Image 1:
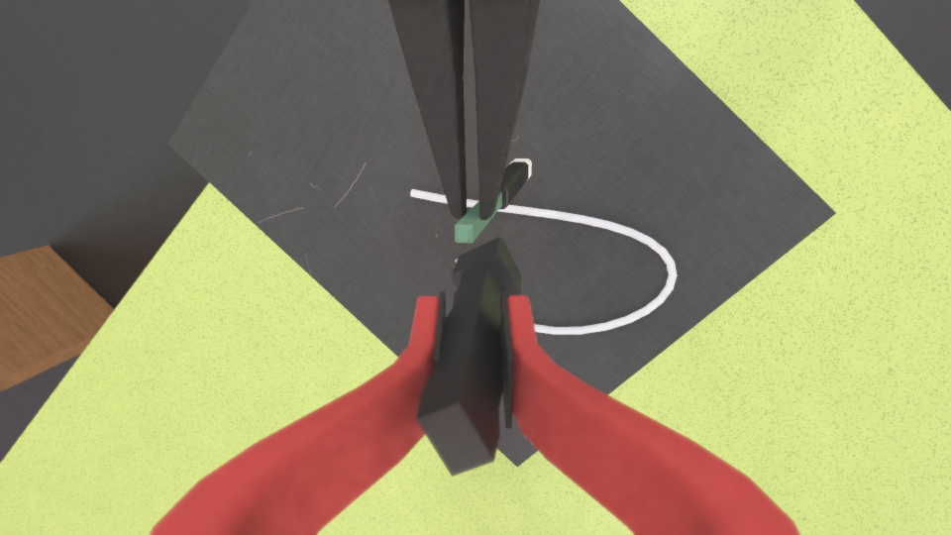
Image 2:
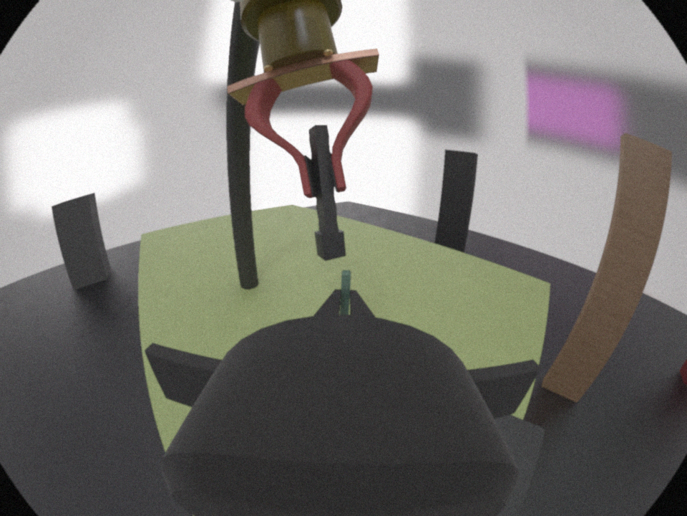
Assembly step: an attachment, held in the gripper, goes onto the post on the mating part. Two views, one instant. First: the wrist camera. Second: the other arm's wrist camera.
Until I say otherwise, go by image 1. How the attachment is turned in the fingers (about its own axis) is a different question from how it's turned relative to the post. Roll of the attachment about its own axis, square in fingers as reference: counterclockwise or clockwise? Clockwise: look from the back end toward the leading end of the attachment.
counterclockwise
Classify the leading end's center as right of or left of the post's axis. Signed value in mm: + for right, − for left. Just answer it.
9
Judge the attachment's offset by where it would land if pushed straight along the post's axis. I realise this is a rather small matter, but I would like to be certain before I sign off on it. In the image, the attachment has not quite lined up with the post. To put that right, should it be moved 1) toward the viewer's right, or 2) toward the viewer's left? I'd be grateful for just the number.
2
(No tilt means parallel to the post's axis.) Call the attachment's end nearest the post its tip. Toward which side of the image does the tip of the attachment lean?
Left
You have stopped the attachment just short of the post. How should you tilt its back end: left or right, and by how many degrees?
Left, 8°
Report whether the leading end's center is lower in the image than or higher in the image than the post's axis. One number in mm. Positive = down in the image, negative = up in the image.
7
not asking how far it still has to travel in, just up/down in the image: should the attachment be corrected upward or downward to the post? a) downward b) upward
b
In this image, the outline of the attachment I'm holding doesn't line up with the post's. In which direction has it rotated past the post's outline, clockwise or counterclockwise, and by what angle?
Counterclockwise, 26°.
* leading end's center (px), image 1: (490, 267)
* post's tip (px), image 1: (462, 234)
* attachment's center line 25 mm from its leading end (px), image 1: (482, 304)
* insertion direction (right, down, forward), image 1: [0.22, -0.33, 0.92]
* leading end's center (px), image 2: (331, 255)
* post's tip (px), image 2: (346, 271)
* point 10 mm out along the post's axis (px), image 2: (347, 254)
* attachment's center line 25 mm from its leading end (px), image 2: (326, 213)
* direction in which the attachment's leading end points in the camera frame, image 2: [0.10, 0.94, 0.33]
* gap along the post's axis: 7 mm
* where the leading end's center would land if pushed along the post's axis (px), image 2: (331, 266)
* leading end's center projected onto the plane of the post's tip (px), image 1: (494, 259)
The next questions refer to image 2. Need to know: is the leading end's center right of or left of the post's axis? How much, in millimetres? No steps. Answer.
9 mm left
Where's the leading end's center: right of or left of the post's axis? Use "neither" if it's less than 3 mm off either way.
left
